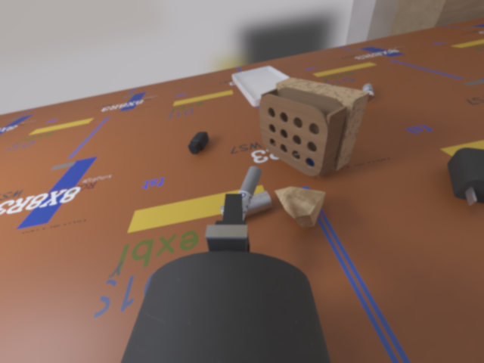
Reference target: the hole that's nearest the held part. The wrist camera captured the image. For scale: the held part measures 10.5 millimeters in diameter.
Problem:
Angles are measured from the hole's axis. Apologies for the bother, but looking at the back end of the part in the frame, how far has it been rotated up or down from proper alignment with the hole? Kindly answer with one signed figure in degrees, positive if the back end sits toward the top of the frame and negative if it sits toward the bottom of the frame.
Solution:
-31°
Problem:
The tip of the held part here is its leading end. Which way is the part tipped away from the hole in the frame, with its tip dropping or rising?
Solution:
rising
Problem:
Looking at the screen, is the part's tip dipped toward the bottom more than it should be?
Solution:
No
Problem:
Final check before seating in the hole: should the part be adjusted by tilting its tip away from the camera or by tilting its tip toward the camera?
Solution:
It should be adjusted by tilting its tip 13° toward the camera.
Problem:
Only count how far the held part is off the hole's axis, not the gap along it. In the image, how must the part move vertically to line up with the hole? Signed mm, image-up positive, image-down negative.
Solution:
+5.3 mm
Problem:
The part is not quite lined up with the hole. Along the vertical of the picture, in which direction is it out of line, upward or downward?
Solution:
Downward
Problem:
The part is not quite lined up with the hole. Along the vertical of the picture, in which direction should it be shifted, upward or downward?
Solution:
Upward
